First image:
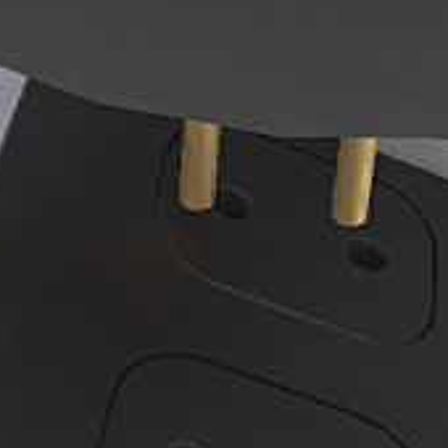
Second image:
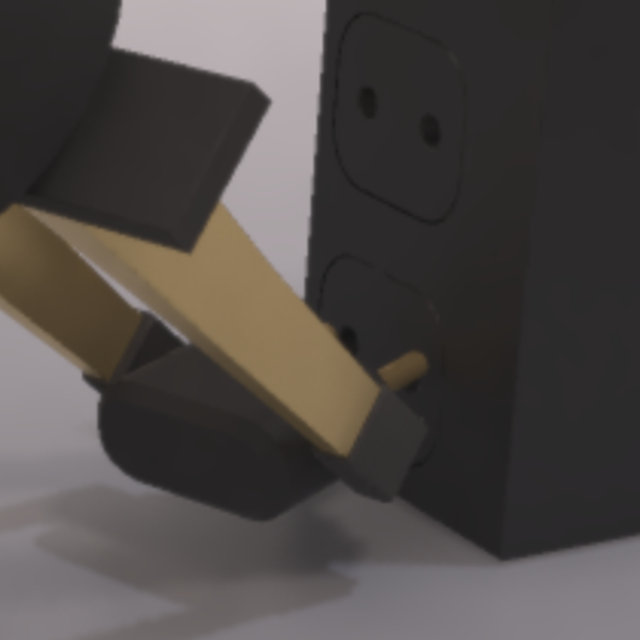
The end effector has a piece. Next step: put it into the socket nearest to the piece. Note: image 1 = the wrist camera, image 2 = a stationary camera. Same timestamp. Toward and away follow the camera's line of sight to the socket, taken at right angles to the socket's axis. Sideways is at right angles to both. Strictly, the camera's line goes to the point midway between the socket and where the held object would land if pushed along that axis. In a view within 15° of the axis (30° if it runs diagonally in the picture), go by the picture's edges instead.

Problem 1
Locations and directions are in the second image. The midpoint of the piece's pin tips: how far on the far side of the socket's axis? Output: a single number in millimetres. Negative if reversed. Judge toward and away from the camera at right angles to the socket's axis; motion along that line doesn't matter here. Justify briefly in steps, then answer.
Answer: The second image: tip at [374, 349], socket at [378, 359]
The first image: tip at [272, 211], socket at [300, 228]
Let g be the gap along the axis, d the offset away from the second image's camera, and s the offset downward in the second image
s ≈ -1.9 mm
In the second image it looks 0.4 mm out along the axis: 0.84 g + 0.54 d = 0.4
In the first image it looks -4.1 mm across the axis (right is positive): 0.78 d - 0.63 s = -4.1
Solving: g = 4.8 mm, d = -6.8 mm
=> -6.8
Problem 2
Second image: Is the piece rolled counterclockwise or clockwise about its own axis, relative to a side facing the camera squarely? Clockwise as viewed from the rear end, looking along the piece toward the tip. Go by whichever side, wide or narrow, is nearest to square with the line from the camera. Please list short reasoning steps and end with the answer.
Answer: Across its tip, its midline runs from [374, 337] to [374, 360]
Square to the camera, that would run from [368, 338] to [380, 359]
So it's rolled about 36° clockwise
=> Clockwise
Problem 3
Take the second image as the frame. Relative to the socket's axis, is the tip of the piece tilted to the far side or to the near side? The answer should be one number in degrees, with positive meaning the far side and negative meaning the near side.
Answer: 14
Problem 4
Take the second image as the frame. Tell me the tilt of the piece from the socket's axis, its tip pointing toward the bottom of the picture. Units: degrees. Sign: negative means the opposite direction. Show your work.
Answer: Tip at [374, 349]
30 mm back along its center line: [258, 413]
If it were straight, that would be at [219, 371]
The difference has a component of 46.8 px toward the bottom of the picture
At about 6.19 px/mm, that's 46.8 / 6.19 = 7.6 mm
Its rear end leans asin(7.6 / 30) = 15° that way, so its tip points toward the top of the picture
=> -15
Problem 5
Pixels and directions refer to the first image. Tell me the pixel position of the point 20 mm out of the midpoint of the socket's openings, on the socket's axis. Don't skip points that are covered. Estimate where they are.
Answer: [366, 119]
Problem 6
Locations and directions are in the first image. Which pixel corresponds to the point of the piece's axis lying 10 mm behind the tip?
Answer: [279, 142]
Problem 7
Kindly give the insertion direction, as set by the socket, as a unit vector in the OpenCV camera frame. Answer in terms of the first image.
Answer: [-0.34, 0.69, 0.63]
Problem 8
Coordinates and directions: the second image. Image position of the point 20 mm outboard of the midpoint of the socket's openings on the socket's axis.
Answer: [277, 374]
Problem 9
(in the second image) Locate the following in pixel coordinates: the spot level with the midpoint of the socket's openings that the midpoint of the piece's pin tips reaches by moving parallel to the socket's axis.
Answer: [398, 345]
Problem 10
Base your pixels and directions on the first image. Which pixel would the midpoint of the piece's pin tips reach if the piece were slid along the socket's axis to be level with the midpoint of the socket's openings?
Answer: [257, 236]
